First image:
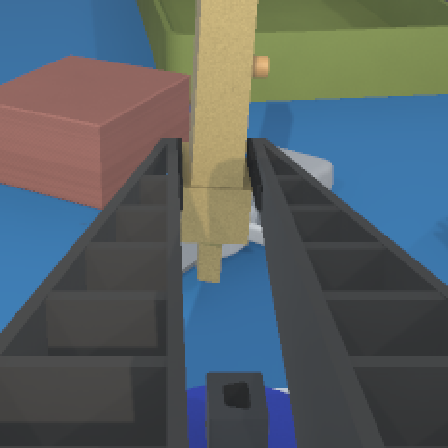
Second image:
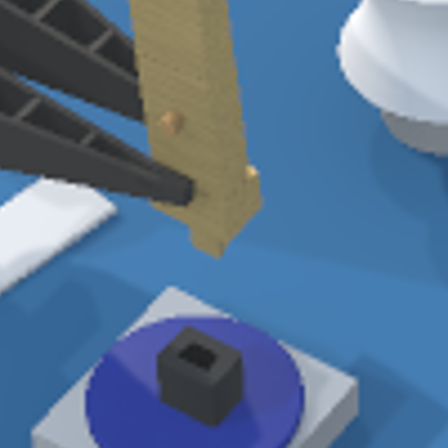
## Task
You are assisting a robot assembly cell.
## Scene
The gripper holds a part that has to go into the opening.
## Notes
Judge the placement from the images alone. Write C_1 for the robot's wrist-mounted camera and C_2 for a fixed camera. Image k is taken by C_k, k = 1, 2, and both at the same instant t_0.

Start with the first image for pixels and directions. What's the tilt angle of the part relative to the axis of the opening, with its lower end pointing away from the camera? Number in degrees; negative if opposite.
1
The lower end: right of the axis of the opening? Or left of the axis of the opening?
Left
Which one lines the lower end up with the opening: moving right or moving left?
Right
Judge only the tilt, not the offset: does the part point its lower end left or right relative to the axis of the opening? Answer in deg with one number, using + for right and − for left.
-3
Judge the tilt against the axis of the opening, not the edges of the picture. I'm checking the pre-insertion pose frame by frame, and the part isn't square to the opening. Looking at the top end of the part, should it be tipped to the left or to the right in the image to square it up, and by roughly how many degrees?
To the left, about 3°
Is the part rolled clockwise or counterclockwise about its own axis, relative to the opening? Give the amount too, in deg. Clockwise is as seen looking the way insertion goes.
1° clockwise
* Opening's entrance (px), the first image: (236, 394)
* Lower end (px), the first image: (207, 272)
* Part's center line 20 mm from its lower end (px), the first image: (214, 166)
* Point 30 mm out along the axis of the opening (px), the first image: (240, 248)
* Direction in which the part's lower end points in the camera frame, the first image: [-0.04, 0.92, 0.38]
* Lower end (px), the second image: (211, 246)
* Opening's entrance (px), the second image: (199, 355)
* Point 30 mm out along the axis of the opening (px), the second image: (190, 245)
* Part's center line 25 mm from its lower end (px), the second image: (198, 152)
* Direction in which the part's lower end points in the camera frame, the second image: [0.11, 0.75, 0.65]
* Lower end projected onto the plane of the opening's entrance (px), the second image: (217, 338)
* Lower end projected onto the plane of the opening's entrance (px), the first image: (206, 393)
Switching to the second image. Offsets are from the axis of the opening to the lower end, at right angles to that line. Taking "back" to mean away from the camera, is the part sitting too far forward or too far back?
too far back
